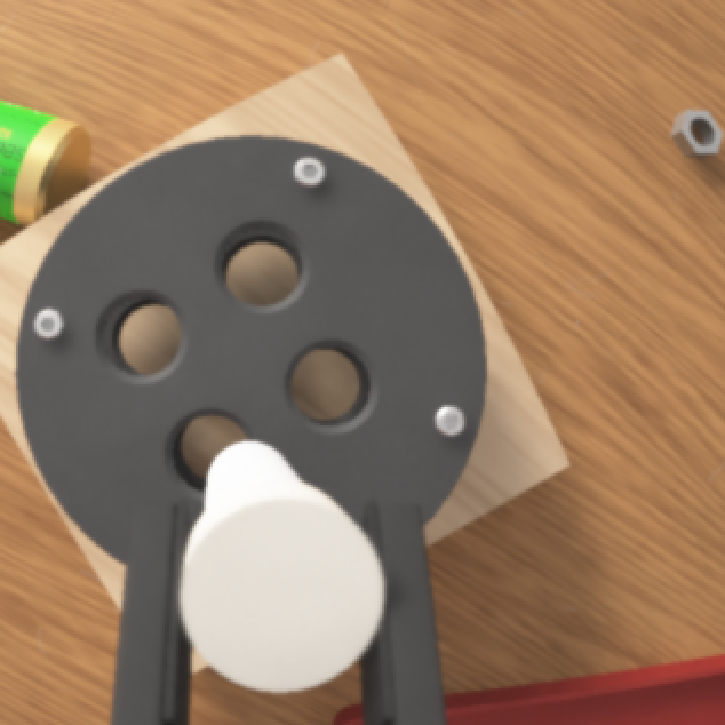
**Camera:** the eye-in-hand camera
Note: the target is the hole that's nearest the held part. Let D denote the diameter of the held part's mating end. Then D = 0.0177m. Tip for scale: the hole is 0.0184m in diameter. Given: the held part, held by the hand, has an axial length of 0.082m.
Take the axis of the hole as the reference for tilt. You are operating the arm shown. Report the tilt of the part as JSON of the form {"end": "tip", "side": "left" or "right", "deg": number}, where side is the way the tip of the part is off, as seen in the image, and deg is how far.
{"end": "tip", "side": "left", "deg": 3.4}
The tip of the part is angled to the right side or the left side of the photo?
It is angled to the left side.
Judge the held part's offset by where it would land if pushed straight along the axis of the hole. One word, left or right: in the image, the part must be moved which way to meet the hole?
left
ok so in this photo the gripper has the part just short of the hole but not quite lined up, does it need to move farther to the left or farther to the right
farther to the left
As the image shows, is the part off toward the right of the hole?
Yes
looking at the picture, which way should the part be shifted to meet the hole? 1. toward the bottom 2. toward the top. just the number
2
